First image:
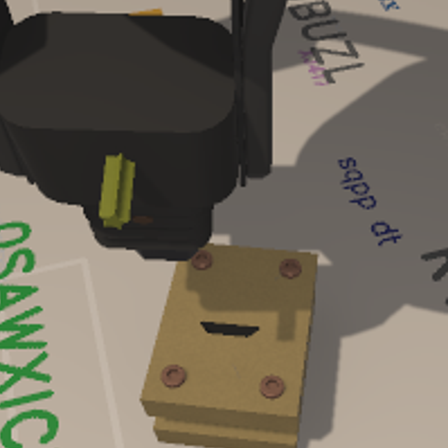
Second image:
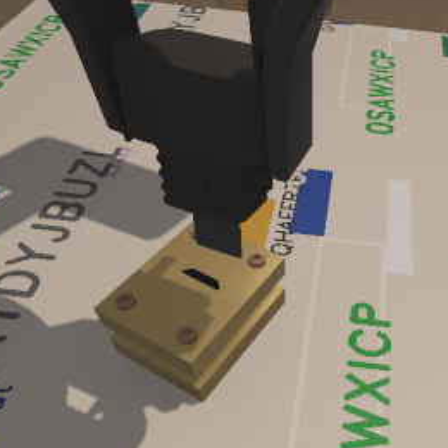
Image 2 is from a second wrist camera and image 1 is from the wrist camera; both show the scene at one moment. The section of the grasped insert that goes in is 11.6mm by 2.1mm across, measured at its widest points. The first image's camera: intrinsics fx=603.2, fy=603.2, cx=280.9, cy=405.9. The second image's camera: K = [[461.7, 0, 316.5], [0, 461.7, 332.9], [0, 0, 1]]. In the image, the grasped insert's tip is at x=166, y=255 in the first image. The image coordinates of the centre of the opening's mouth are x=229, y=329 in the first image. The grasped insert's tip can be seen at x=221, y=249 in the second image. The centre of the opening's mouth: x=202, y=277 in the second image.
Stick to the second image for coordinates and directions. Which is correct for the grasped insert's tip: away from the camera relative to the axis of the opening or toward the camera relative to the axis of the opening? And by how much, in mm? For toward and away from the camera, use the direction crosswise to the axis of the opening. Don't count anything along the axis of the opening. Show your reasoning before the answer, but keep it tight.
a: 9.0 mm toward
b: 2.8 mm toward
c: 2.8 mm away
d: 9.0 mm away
The second image: bottom at x=221, y=249, opening at x=202, y=277
The first image: bottom at x=166, y=255, opening at x=229, y=329
Let g be the gap along the axis, d the offset away from the second image's camera, and s the offset to the right in the second image
s ≈ 5.7 mm
In the second image it looks 5.5 mm out along the axis: 0.68 g + 0.73 d - 0.02 s = 5.5
In the first image it looks 14.6 mm out along the axis: 0.58 g - 0.71 d - 0.39 s = 14.6
Solving: g = 18.0 mm, d = -9.0 mm
So: a
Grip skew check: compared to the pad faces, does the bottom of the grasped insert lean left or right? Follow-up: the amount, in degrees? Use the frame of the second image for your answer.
right, 1°
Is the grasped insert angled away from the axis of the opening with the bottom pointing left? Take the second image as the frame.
yes
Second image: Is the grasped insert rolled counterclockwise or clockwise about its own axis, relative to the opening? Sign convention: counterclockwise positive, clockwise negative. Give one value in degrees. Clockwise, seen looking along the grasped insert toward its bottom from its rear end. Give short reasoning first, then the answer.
Across its bottom, its midline runs from x=200, y=242 to x=242, y=256
Matched to the opening, that would run from x=202, y=241 to x=240, y=257
So it's rolled about 7° counterclockwise
So: 7
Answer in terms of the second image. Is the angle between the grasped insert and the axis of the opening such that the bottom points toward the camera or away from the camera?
toward
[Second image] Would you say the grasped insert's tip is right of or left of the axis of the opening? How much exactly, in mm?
right, 5.7 mm
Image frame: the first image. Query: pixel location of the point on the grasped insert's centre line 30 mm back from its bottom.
x=133, y=129
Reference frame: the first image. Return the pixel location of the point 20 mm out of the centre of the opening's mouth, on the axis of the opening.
x=219, y=263
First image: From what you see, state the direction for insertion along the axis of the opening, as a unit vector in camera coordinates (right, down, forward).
[0.01, 0.47, 0.88]
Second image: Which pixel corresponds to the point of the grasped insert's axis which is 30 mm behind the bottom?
x=209, y=110
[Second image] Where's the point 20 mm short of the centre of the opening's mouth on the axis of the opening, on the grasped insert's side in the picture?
x=189, y=218
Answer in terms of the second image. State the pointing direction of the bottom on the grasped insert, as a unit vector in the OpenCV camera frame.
[-0.08, 0.70, 0.71]
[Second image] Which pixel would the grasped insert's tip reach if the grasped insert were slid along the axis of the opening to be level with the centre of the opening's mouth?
x=229, y=299
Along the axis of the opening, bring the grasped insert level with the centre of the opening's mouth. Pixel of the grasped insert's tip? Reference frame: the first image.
x=181, y=315
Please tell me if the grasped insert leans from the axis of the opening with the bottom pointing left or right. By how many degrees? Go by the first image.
0°
